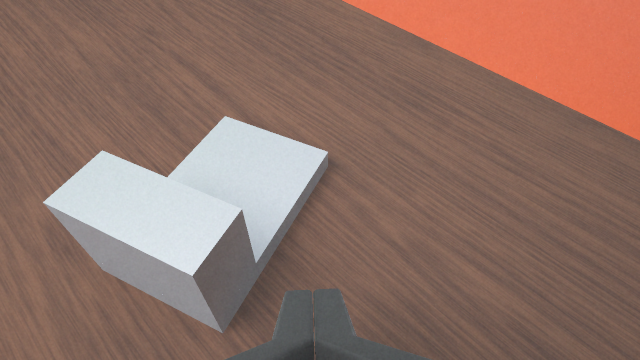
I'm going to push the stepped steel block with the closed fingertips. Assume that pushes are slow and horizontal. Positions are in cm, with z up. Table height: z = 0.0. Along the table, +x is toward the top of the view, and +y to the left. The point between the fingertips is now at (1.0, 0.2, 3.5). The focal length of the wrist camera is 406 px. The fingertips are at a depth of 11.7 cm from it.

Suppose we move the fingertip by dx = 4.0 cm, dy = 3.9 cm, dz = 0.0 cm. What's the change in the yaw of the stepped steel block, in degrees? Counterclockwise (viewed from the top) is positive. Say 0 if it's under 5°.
0
